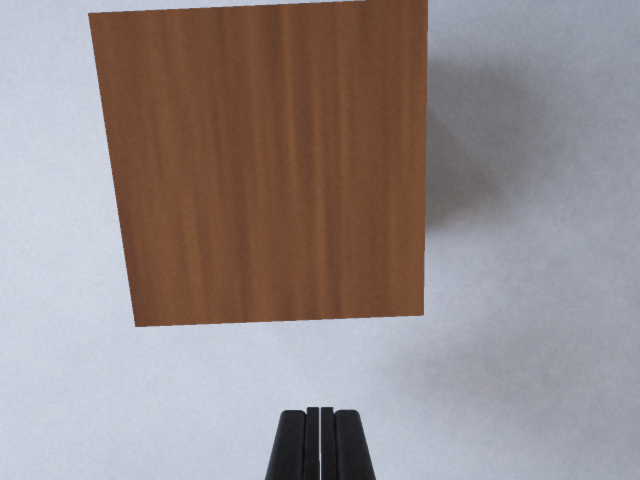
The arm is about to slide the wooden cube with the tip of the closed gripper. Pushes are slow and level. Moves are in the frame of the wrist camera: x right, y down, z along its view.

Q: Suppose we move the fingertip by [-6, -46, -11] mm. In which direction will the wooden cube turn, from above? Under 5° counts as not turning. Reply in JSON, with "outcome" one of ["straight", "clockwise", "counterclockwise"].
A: {"outcome": "straight"}

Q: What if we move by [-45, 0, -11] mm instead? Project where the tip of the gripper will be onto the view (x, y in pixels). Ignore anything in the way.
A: [55, 476]

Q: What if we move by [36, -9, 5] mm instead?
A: [497, 390]
